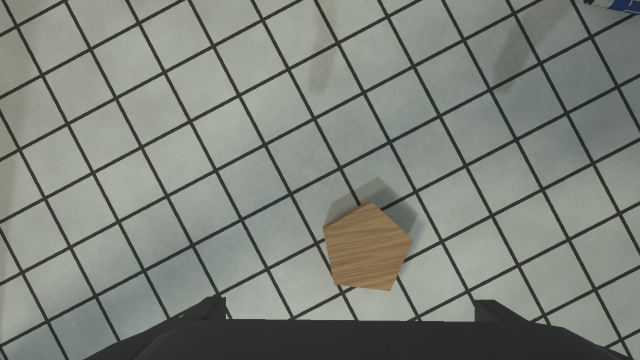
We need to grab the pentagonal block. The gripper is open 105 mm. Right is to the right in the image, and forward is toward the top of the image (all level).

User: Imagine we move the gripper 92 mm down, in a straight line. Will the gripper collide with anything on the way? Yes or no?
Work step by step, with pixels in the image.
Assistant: Path of the gripper's tip: (349, 316) to (341, 265)
Height above the table: 123 mm to 30 mm
Nothing is in the way.
Answer: No

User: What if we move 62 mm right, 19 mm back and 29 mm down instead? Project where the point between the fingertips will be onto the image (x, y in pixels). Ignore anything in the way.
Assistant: (470, 334)

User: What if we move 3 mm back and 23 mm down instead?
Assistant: (346, 304)
